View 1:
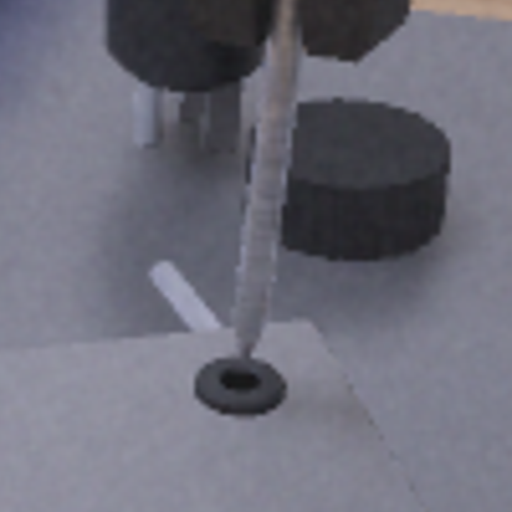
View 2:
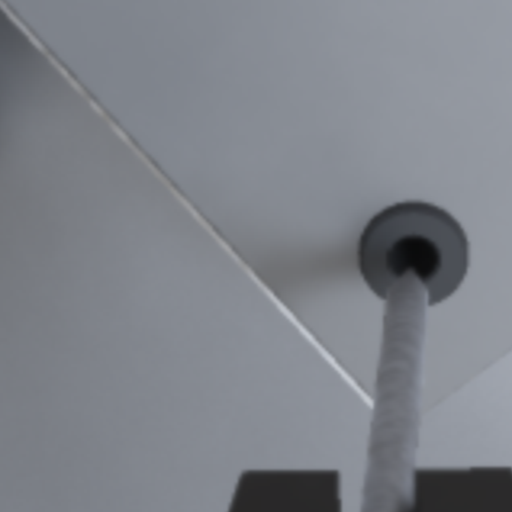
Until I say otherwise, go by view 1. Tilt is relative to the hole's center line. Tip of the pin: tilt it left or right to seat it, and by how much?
Right by 3°

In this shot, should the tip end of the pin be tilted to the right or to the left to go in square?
It should be tilted to the right.

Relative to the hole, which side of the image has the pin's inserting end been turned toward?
Left
